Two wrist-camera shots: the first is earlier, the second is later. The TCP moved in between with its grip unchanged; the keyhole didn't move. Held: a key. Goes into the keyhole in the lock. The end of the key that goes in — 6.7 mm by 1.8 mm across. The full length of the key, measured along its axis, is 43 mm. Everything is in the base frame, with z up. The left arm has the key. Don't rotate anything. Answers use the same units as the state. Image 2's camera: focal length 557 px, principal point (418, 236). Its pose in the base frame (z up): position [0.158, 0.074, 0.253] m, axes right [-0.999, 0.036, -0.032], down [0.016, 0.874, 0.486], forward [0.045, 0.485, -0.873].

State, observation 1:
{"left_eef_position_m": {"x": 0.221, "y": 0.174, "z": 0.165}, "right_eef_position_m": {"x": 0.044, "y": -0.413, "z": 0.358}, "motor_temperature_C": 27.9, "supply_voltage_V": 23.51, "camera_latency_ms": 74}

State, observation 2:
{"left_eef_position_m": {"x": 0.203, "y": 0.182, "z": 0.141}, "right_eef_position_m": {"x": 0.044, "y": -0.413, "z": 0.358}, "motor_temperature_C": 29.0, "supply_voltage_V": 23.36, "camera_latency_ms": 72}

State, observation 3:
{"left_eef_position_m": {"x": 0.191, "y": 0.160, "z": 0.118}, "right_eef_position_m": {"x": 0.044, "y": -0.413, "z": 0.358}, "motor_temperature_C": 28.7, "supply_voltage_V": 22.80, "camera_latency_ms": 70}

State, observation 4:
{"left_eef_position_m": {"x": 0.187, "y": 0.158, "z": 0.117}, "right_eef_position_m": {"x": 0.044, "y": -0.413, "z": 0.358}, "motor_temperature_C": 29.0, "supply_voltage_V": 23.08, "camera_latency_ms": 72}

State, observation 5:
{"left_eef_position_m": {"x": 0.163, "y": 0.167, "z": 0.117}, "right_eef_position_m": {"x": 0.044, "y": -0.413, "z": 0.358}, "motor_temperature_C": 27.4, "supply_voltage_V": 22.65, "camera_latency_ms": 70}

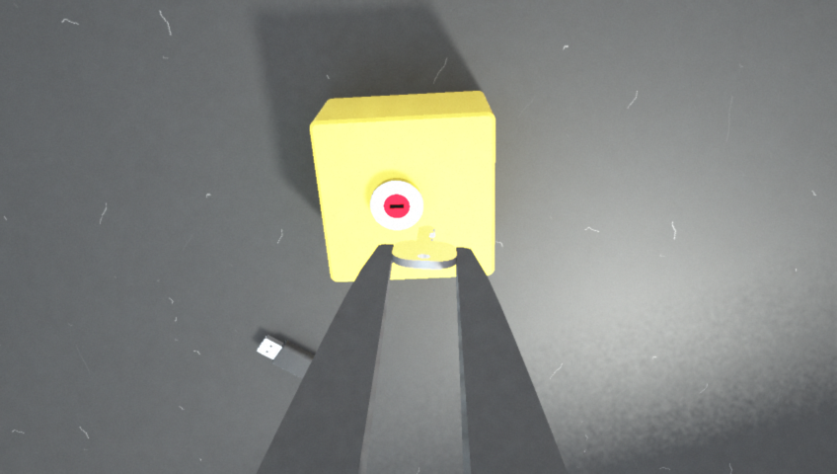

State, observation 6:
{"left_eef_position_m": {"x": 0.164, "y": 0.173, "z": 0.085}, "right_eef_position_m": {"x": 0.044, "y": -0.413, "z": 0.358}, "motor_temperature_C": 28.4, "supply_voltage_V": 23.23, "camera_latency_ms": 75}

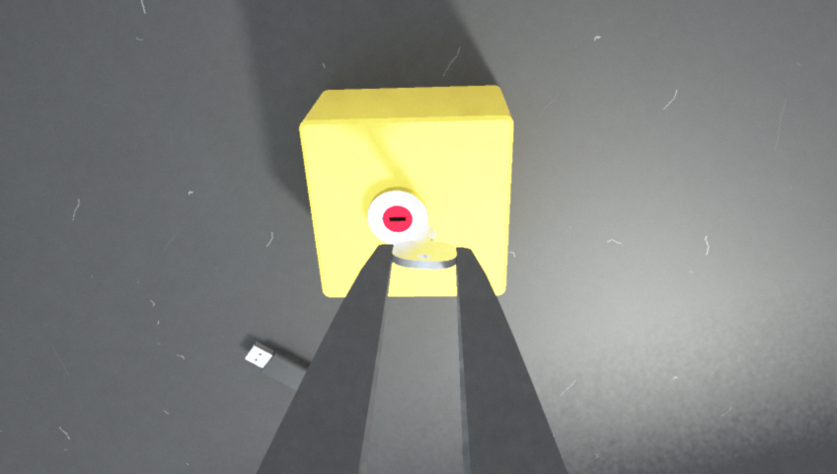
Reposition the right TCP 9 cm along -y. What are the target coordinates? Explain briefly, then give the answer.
Now at {"x": 0.044, "y": -0.413, "z": 0.358}
Move by {"x": 0.000, "y": -0.090, "z": 0.000}
x: 0.044 + 0.000 = 0.044
y: -0.413 - 0.090 = -0.503
z: 0.358 + 0.000 = 0.358
Answer: {"x": 0.044, "y": -0.503, "z": 0.358}
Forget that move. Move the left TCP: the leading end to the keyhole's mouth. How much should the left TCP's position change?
{"x": 0.012, "y": -0.001, "z": -0.007}
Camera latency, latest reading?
75 ms
